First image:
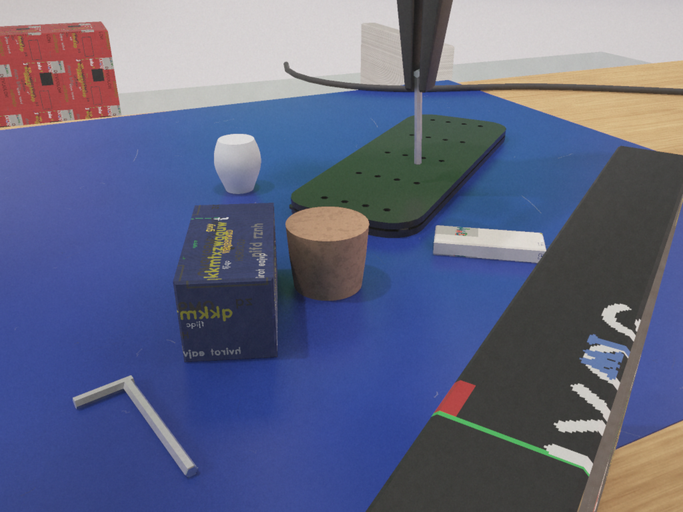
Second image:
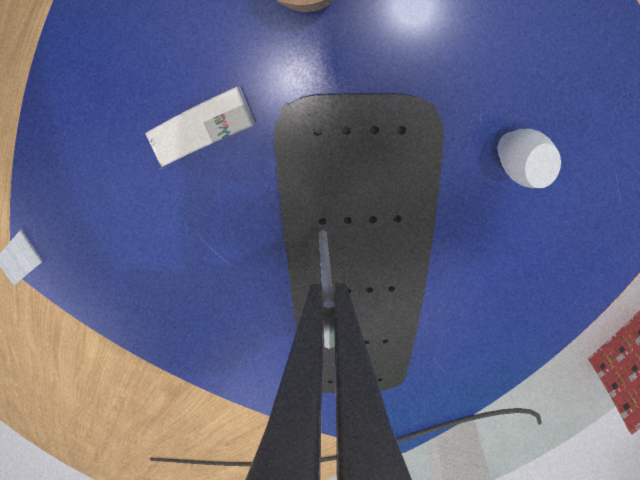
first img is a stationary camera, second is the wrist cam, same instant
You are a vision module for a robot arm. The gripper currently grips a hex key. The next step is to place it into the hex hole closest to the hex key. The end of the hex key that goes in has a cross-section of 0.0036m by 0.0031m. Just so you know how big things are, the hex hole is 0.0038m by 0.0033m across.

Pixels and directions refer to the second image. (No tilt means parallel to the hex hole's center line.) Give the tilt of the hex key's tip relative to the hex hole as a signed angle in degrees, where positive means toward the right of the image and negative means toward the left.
-3°
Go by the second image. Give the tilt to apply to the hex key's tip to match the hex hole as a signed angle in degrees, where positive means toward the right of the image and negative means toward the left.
+3°
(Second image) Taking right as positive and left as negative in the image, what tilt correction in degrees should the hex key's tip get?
3°
